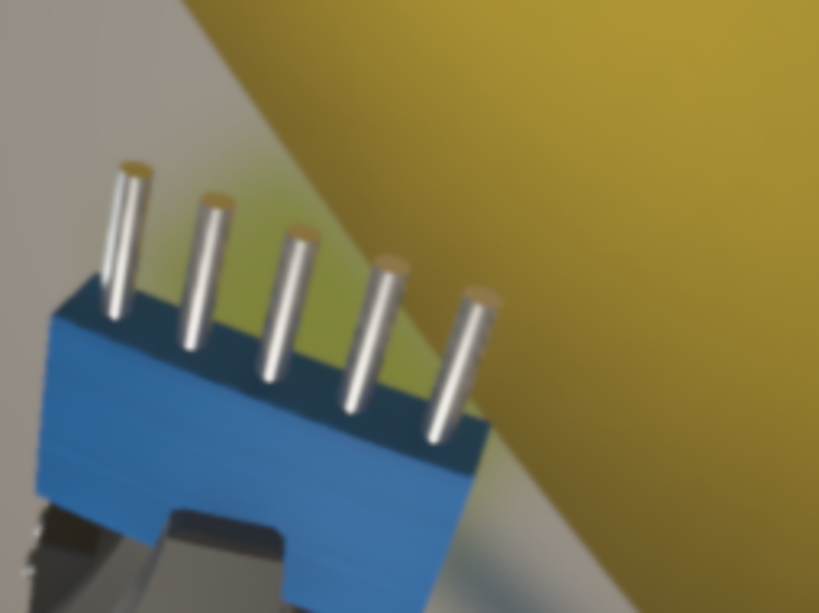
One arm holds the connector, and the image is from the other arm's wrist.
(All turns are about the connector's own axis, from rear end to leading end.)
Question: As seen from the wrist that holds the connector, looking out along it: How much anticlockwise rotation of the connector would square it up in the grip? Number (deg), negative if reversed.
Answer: -17
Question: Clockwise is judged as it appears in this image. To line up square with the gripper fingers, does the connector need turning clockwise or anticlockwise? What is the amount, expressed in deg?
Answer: anticlockwise, 17 deg
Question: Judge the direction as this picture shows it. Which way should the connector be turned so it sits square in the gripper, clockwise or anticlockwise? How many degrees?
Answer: anticlockwise, 17 deg
